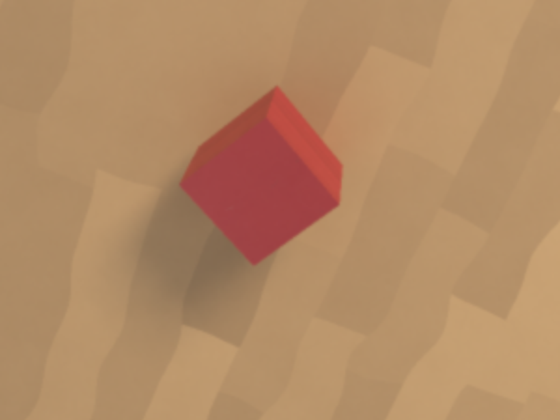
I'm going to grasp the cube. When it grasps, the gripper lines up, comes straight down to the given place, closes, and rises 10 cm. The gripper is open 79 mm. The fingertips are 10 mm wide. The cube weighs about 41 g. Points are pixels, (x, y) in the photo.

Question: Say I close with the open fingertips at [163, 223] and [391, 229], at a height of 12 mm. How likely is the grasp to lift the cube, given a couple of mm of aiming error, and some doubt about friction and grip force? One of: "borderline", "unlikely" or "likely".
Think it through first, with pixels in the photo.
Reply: Way in: clear.
The fingers overlap it by 24 mm from their tips.
They meet a corner or a slope.
That's too steep for friction to hold.
Answer: unlikely
